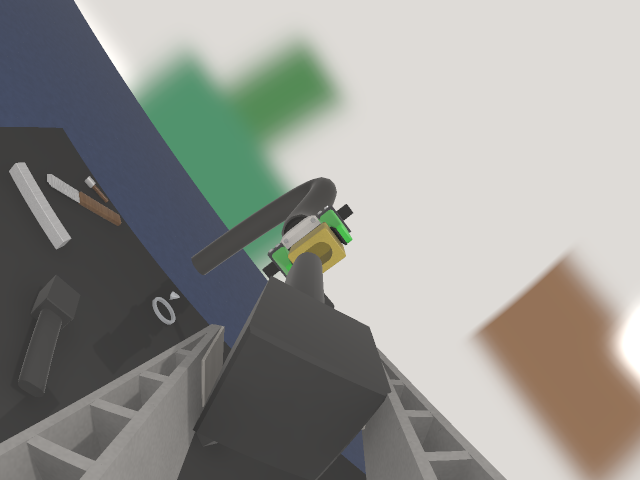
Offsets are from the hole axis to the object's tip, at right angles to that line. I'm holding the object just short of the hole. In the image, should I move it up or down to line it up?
down

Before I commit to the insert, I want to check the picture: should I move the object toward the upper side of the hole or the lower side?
Move it toward the lower side in the picture.

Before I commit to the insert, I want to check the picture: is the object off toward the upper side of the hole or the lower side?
It's off toward the upper side in the picture.

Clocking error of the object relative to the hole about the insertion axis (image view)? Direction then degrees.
CCW 24 deg

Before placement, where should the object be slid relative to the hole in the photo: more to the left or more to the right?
It should be slid more to the right.

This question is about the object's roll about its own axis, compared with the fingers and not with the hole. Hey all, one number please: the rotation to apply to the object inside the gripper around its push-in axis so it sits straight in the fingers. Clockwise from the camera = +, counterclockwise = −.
-21°

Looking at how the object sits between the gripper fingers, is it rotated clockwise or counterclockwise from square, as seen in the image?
Clockwise
